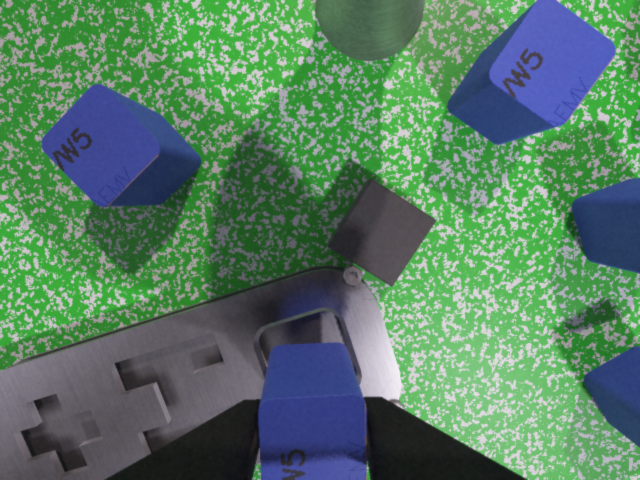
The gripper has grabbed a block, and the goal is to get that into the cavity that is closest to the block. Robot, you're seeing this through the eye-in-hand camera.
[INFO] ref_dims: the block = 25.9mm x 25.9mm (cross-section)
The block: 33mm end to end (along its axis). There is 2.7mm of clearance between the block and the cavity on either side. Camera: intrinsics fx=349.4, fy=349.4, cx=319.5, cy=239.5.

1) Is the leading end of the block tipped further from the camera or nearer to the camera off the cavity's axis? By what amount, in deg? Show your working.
If it were straight, the block would be seen about 29° from end-on
It's seen about 27° from end-on
Its back end leans 29 - 27 = 2° nearer to the camera, so its leading end points further from the camera
Answer: 2 deg further
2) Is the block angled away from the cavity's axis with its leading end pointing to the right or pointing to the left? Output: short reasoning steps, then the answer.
Leading end at (309, 380)
30 mm back along its center line: (313, 440)
If it were straight, that would be at (304, 443)
The difference has a component of 8.8 px to the right
At about 4.01 px/mm, that's 8.8 / 4.01 = 2.2 mm
Its back end leans asin(2.2 / 30) = 4° that way, so its leading end points to the left
Answer: left
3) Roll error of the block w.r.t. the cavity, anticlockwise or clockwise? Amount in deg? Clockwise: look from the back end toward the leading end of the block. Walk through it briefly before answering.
Across its leading end, its midline runs from (270, 382) to (348, 378)
Matched to the cavity, that would run from (272, 393) to (346, 368)
So it's rolled about 17° clockwise
Answer: 17 deg clockwise
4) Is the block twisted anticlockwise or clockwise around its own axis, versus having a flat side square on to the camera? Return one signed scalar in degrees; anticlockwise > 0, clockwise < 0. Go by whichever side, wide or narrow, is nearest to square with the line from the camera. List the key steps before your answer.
Across its leading end, its midline runs from (270, 382) to (348, 378)
Square to the camera, that would run from (270, 384) to (348, 377)
So it's rolled about 2° clockwise
Answer: -2
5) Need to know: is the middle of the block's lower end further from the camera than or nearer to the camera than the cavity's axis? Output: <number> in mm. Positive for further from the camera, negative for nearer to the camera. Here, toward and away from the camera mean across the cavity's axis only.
1.8
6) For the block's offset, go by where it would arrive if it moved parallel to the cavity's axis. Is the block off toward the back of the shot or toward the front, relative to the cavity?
Toward the back
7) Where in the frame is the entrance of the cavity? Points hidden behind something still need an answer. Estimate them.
(307, 360)
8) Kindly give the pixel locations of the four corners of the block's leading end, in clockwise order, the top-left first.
(269, 345), (347, 341), (348, 415), (272, 419)
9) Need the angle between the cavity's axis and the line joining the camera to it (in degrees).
26
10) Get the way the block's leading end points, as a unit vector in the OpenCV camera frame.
[-0.06, -0.09, 0.99]
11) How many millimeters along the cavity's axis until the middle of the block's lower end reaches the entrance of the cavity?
10.9 mm
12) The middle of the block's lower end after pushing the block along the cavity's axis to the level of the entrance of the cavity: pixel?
(311, 365)
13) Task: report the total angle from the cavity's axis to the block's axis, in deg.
5
